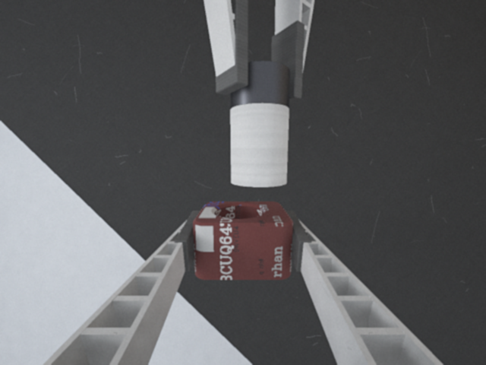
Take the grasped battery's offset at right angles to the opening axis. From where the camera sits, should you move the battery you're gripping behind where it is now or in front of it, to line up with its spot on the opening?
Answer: Behind

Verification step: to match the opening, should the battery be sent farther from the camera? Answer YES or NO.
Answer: YES

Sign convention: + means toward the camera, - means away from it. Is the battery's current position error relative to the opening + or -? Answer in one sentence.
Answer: The error is +.

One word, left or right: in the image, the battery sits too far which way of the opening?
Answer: right

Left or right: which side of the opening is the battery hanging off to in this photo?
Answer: right

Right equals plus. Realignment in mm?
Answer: -12.8 mm
